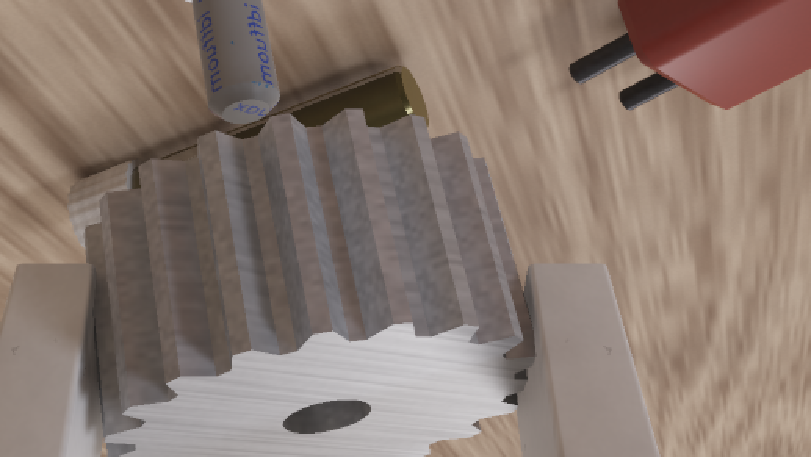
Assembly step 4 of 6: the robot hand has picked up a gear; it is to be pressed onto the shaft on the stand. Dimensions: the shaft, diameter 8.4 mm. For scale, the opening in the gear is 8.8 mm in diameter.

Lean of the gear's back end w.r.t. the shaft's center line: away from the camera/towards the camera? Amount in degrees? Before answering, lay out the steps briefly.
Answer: If it were straight, the gear would be seen about 65° from end-on
It's seen about 64° from end-on
Its back end leans 65 - 64 = 1° towards the camera, so its leading end points away from the camera
=> towards, 1°
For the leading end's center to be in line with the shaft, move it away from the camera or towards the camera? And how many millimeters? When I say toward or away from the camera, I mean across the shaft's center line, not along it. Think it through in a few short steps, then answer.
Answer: Leading end at (289, 218), shaft at (245, 111)
Gap along the axis ≈ 16.0 mm
Pushed straight on, it lands at (266, 90)
Its miss has a component of 17.4 px towards the camera
Scale that way ≈ 4.33 px/mm
Offset = 17.4 / 4.33 = 4.0 mm
=> away, 4.0 mm
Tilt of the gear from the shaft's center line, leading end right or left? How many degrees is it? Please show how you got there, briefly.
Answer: Leading end at (289, 218)
20 mm back along its center line: (323, 397)
If it were straight, that would be at (322, 400)
The difference has a component of 1.4 px right
At about 10.1 px/mm, that's 1.4 / 10.1 = 0.1 mm
Its back end leans asin(0.1 / 20) = 0° that way
=> 0°
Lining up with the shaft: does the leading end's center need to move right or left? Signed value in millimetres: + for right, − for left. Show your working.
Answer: Leading end at (289, 218), shaft at (245, 111)
Gap along the axis ≈ 16.0 mm
Pushed straight on, it lands at (266, 90)
Its miss has a component of 23.5 px right
Scale that way ≈ 8.79 px/mm
Offset = 23.5 / 8.79 = 2.7 mm
=> -2.7
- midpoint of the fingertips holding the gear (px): (311, 323)
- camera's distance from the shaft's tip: 16.1 cm
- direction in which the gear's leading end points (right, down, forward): [-0.18, -0.82, 0.55]
